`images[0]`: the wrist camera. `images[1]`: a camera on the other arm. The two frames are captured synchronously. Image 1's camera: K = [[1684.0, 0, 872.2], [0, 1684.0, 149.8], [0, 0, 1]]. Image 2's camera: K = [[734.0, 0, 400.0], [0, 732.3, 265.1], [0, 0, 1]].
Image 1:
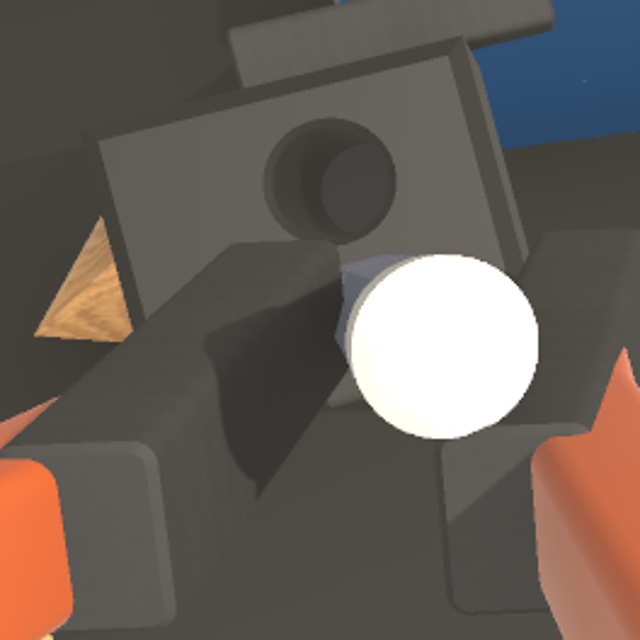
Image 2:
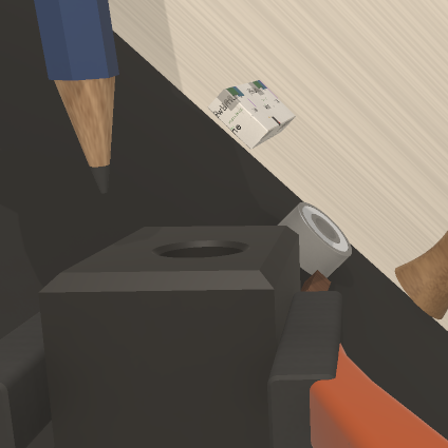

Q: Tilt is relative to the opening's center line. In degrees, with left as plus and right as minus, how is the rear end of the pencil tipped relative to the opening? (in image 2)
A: +4°
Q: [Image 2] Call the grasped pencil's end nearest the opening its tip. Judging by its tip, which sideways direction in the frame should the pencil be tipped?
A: Left
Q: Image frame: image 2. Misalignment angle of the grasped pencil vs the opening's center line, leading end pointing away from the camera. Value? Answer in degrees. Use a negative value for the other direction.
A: +8
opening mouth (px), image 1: (330, 182)
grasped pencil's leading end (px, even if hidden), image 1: (363, 296)
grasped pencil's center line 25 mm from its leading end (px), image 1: (373, 302)
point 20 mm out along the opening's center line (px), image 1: (306, 176)
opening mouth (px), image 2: (201, 248)
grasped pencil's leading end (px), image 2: (104, 192)
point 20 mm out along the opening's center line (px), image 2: (194, 127)
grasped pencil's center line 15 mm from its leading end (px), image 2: (88, 98)
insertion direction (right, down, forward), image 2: [0.00, 0.98, 0.21]
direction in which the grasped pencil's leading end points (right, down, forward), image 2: [0.02, 0.94, 0.35]
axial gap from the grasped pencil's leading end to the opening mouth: 10 mm
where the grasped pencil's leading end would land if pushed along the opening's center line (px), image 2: (109, 251)
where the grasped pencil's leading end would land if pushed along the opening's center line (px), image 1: (372, 293)
